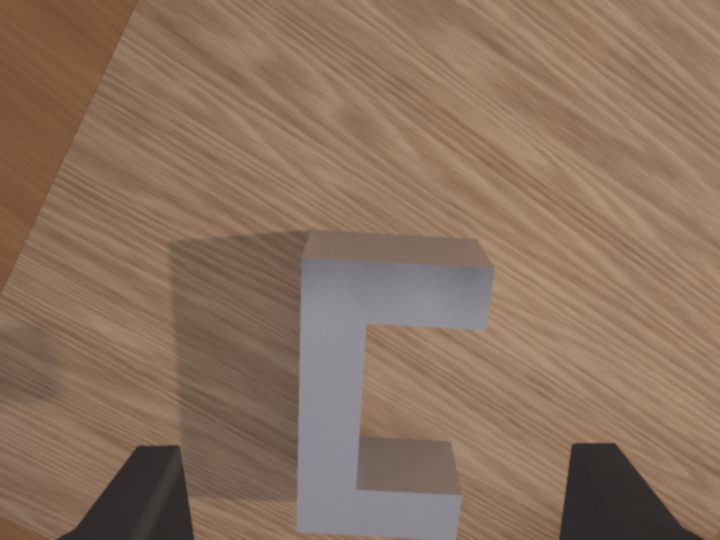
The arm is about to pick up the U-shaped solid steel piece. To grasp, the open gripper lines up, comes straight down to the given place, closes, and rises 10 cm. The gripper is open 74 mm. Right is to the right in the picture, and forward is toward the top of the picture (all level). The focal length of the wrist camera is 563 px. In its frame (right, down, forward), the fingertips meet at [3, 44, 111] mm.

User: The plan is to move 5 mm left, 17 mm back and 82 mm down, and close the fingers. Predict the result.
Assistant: It's held firmly, and lifts cleanly.

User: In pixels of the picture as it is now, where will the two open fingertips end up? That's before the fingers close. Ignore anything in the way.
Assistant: [251, 362] and [466, 360]

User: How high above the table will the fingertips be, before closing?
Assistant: 7 mm

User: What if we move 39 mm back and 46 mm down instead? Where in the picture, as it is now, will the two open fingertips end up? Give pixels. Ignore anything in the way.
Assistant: [248, 490] and [498, 489]
